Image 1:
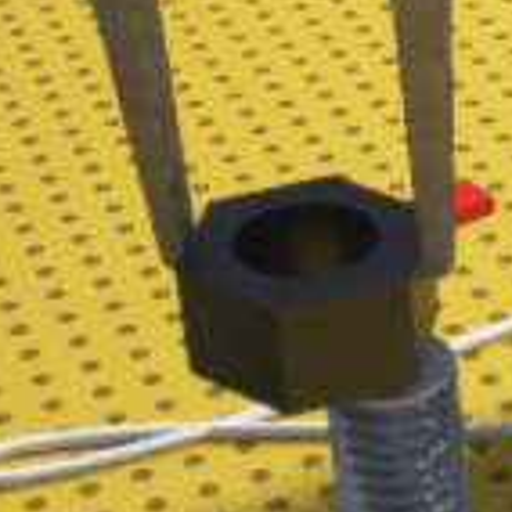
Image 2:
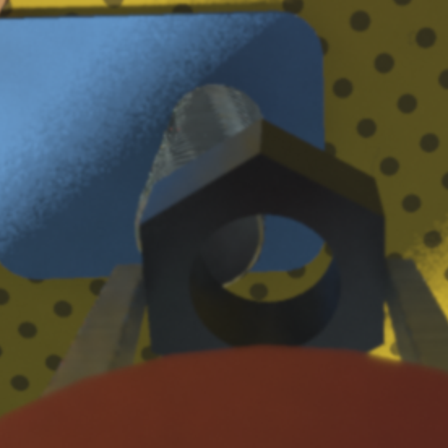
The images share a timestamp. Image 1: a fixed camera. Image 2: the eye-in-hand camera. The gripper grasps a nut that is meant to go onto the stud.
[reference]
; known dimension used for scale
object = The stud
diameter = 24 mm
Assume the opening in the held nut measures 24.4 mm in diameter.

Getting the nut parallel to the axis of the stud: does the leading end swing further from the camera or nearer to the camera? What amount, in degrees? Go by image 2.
further, 0.7 deg
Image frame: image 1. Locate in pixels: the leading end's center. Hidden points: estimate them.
x=317, y=343
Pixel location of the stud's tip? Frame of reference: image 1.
x=389, y=361
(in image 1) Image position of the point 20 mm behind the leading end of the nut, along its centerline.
x=305, y=241
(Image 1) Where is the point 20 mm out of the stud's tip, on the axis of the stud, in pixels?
x=378, y=260
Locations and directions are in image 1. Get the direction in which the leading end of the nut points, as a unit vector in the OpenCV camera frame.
[0.02, 0.79, 0.61]
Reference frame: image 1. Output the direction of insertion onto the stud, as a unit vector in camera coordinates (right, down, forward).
[0.03, 0.79, 0.61]
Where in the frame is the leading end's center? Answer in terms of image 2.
x=267, y=239
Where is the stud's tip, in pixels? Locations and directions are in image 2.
x=199, y=234
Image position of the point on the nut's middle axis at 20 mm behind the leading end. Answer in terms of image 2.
x=265, y=285
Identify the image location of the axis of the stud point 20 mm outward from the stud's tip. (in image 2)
x=191, y=277
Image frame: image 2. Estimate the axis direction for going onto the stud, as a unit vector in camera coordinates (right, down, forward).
[-0.05, -0.41, 0.91]
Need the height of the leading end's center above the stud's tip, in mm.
2.8 mm
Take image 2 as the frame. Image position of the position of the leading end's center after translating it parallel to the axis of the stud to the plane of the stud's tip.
x=267, y=234
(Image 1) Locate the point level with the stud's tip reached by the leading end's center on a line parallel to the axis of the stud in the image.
x=318, y=357
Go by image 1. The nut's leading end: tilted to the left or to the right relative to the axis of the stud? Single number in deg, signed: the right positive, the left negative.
-0.8
